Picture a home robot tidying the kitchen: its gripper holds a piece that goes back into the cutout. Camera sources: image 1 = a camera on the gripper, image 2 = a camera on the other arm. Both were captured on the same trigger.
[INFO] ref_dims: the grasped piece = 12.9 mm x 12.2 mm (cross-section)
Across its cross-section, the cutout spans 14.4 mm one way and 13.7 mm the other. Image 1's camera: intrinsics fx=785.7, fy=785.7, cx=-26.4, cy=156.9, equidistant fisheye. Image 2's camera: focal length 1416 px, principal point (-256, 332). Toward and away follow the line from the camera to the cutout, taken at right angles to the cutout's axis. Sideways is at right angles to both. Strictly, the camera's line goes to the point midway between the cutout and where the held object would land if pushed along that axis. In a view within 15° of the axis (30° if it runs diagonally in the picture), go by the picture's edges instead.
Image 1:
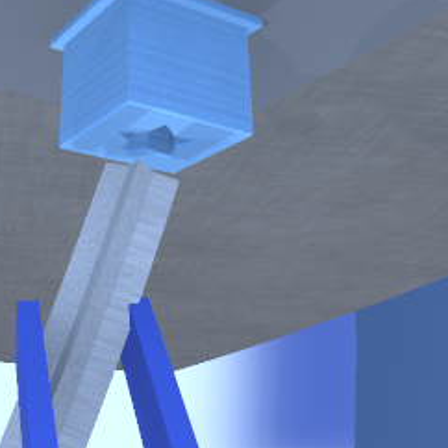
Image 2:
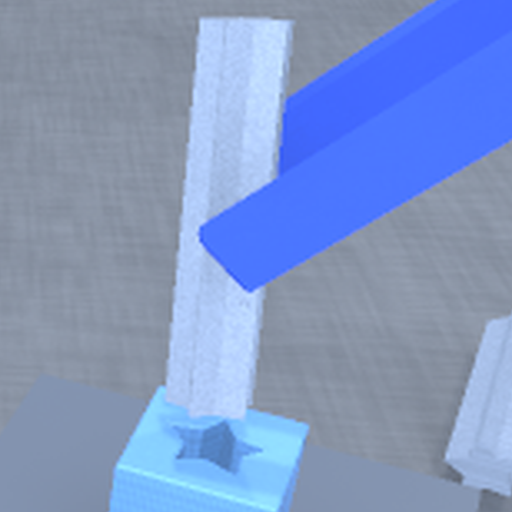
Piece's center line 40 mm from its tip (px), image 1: (61, 405)

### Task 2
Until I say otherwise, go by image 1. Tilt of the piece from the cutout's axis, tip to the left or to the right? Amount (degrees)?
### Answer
Right, 16°

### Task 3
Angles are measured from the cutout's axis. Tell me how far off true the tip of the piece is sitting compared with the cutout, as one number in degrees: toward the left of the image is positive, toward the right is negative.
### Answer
-16°
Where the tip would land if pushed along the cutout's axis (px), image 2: (204, 437)
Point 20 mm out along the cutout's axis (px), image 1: (151, 259)
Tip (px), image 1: (143, 176)
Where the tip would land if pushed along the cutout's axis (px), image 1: (144, 144)
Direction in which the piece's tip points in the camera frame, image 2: [-0.01, 0.96, 0.26]
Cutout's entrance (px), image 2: (214, 443)
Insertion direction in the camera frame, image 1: [0.09, -0.94, 0.33]

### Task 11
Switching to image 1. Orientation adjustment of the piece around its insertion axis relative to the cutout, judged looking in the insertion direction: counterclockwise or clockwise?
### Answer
clockwise

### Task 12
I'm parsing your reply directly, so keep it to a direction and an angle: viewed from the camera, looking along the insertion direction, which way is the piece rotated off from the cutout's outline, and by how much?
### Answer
counterclockwise 21°
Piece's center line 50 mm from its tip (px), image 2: (244, 73)
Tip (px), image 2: (210, 407)
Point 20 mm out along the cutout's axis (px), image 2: (236, 332)

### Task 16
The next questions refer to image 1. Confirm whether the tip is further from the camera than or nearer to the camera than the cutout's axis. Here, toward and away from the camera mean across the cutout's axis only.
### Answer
Further

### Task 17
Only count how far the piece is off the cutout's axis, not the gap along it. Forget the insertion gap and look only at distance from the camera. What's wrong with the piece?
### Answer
Too far from the camera.

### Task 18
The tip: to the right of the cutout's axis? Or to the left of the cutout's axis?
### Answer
Left
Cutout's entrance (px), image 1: (153, 142)

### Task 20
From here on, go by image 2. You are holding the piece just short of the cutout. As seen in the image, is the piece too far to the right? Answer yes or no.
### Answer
No

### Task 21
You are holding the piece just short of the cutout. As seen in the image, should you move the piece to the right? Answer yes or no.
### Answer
Yes
